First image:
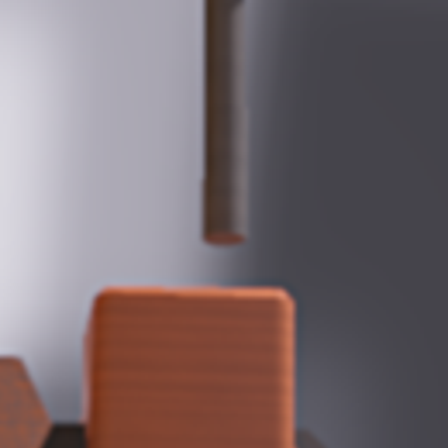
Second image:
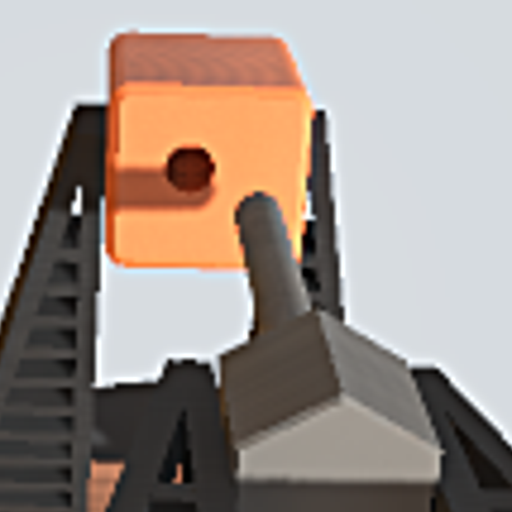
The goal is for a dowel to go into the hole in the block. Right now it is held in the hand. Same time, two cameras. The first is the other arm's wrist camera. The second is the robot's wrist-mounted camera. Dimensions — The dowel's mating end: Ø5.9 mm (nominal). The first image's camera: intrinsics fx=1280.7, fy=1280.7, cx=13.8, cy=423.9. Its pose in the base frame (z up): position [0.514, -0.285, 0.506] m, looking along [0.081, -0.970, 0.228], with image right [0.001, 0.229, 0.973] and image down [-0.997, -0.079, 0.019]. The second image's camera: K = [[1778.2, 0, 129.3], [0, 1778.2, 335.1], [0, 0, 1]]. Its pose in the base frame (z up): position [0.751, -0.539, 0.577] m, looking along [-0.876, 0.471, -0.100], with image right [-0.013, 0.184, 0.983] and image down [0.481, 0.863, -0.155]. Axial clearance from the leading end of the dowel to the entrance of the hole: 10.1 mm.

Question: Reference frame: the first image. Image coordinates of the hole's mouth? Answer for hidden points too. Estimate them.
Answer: [162, 313]
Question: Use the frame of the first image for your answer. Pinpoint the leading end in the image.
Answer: [224, 239]
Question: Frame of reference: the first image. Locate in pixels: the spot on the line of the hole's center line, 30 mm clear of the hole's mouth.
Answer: [164, 107]
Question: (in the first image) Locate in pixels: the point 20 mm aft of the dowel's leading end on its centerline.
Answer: [224, 101]
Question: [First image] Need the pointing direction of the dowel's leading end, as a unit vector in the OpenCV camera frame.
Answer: [-0.03, 0.98, -0.18]
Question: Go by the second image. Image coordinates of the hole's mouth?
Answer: [189, 169]
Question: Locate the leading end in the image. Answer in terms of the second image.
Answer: [258, 214]
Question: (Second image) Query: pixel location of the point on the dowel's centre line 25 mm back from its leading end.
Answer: [277, 290]
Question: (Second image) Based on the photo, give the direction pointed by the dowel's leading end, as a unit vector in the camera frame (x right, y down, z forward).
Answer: [-0.02, -0.39, 0.92]
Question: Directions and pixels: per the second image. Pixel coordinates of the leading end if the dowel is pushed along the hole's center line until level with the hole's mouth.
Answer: [251, 188]
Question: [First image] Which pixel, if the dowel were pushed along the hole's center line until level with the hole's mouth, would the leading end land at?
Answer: [224, 311]
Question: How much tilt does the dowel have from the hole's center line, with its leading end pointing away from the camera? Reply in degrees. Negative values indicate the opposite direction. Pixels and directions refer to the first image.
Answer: 0
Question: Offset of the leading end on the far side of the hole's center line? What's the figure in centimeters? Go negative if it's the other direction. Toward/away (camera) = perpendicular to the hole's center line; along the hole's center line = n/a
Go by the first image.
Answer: -0.12
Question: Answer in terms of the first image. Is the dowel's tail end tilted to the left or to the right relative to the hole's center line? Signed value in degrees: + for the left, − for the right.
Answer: 0
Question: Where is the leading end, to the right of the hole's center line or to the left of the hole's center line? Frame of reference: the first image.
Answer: right
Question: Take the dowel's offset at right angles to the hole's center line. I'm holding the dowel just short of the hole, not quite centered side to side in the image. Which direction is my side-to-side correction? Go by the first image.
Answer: Leftward.
